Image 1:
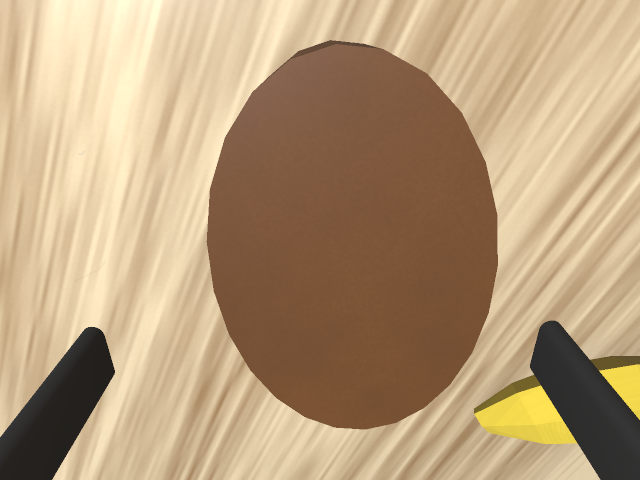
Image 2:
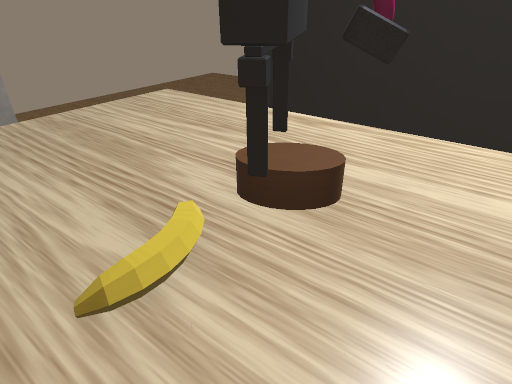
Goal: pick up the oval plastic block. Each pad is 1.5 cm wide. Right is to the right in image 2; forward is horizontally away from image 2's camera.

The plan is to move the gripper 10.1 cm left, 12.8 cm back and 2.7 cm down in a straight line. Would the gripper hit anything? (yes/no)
yes
